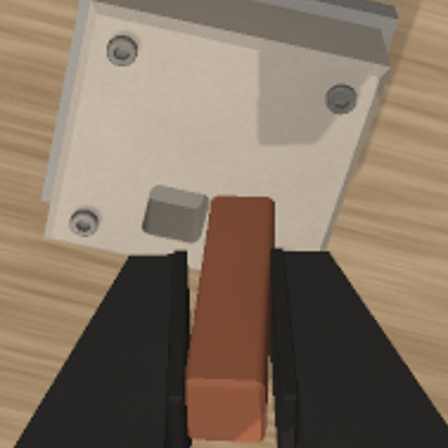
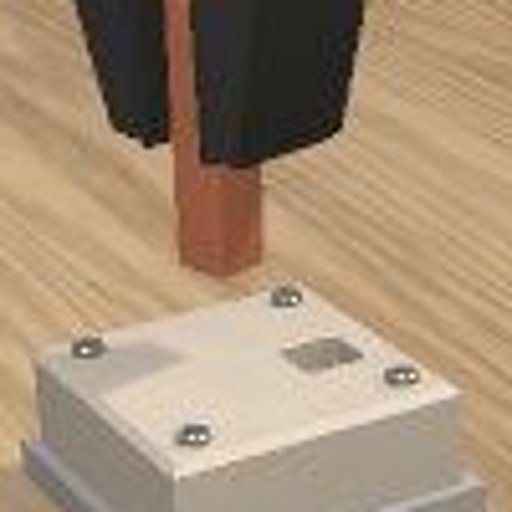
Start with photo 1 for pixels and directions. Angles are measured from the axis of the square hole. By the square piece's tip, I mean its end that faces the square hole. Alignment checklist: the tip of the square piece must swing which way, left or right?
left

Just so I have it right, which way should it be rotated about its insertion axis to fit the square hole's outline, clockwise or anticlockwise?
Clockwise

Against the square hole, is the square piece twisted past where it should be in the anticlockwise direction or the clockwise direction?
anticlockwise

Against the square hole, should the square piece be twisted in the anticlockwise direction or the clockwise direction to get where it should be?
clockwise

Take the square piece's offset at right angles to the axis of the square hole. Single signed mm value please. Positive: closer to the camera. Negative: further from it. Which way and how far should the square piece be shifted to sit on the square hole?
-7.8

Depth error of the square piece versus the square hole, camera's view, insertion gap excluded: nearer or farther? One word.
nearer

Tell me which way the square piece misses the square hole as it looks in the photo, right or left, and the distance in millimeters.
Right, 9.4 millimeters

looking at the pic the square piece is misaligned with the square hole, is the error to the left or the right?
to the right
